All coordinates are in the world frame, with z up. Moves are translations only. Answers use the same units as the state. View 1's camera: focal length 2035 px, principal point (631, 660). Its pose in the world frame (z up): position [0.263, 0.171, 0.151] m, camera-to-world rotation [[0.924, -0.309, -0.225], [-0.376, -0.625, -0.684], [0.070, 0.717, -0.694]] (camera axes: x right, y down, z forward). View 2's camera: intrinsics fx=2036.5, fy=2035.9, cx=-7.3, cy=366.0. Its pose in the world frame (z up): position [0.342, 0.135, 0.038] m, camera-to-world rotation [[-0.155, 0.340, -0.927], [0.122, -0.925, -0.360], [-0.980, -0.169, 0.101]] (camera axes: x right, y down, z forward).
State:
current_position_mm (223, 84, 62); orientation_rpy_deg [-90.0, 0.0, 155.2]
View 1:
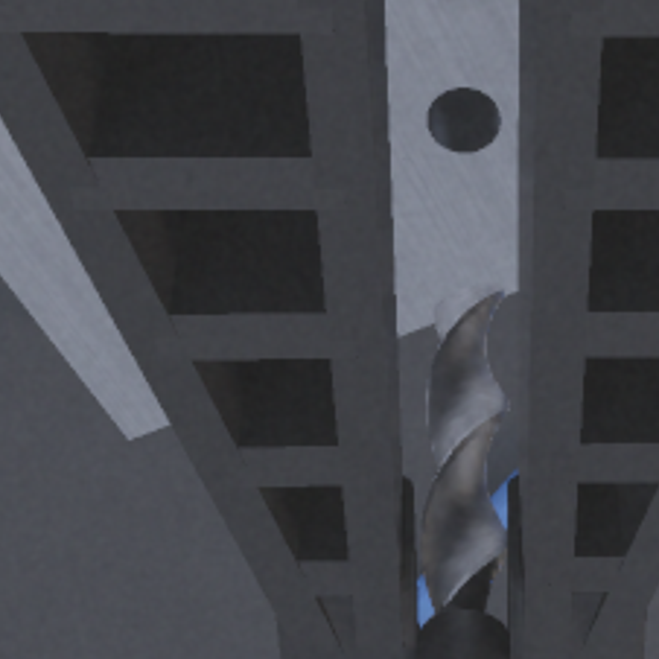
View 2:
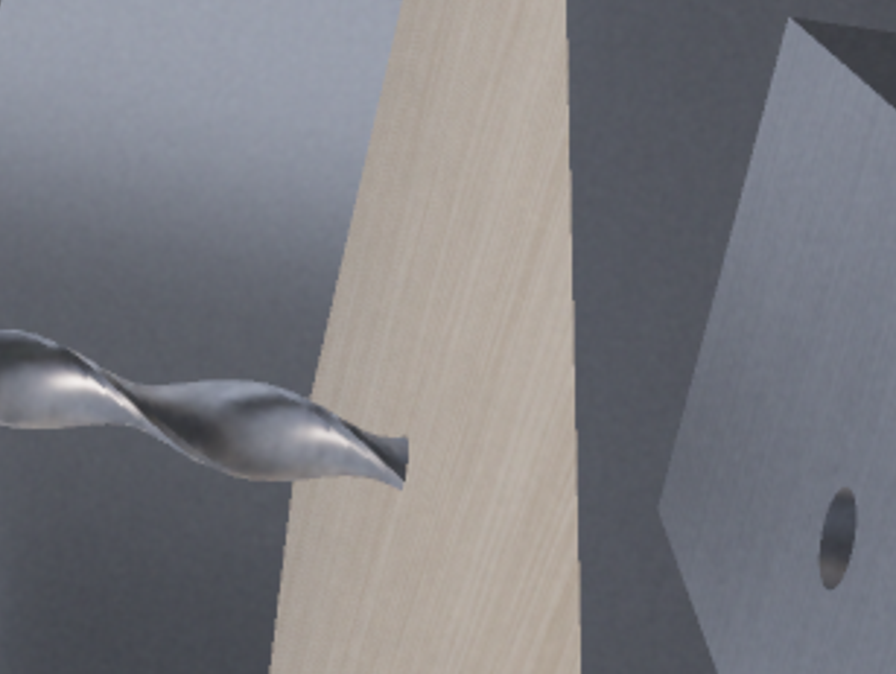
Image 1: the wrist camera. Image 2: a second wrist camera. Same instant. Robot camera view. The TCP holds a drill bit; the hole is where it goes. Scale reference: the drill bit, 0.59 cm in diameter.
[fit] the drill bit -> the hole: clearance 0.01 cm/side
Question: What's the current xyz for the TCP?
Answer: (223, 84, 62)
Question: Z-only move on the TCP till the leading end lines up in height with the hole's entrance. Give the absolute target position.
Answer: (223, 84, 36)
